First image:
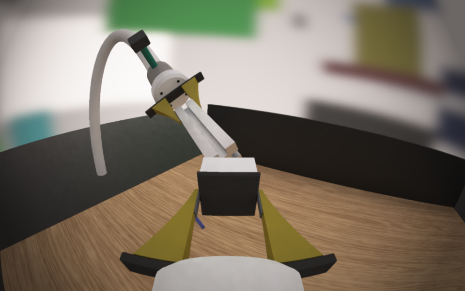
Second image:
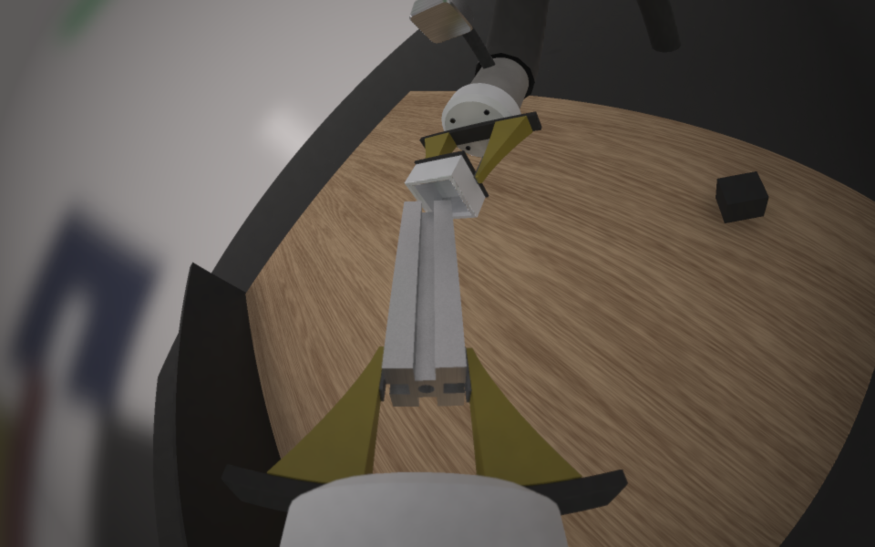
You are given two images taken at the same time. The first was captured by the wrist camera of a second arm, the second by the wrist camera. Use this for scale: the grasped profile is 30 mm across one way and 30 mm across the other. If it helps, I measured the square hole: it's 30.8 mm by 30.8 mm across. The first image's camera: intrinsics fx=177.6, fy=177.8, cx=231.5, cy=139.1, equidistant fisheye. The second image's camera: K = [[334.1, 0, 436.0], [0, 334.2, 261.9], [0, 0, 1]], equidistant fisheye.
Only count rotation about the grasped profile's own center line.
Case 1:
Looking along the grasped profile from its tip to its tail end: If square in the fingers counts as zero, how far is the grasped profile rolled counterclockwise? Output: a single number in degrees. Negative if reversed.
-4
